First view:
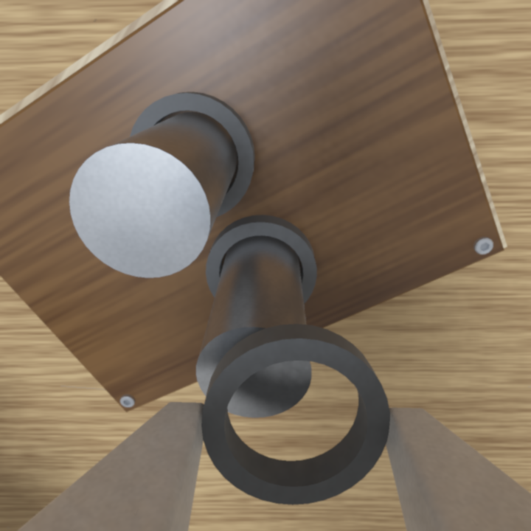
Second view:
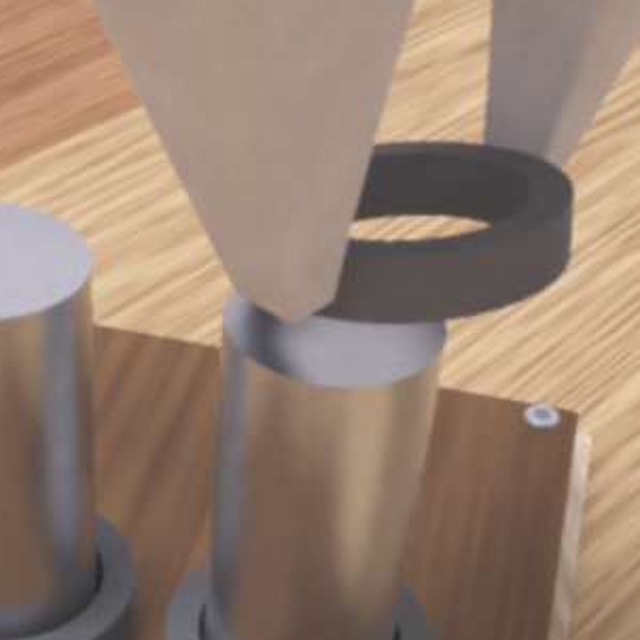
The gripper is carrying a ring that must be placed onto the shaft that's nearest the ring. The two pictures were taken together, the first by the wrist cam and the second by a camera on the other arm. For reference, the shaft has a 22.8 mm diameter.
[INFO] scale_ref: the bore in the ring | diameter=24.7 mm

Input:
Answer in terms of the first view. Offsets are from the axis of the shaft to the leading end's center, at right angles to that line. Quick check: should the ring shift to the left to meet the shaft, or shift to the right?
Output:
It should shift to the left.
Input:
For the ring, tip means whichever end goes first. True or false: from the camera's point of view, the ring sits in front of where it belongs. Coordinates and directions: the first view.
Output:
False
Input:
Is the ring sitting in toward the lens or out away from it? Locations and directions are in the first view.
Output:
out
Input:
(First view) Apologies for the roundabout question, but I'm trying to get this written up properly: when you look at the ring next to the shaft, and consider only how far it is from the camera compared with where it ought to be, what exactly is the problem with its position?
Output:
It's too far from the camera
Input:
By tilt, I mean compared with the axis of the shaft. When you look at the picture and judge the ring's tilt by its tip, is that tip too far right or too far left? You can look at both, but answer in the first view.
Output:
The tip is too far left.
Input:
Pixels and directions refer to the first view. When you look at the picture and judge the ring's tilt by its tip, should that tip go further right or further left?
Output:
The tip should go further right.
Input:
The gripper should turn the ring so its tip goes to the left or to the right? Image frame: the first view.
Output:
So the tip goes to the right.
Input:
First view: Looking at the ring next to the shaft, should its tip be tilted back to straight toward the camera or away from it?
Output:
Its tip should be tilted back toward the camera.
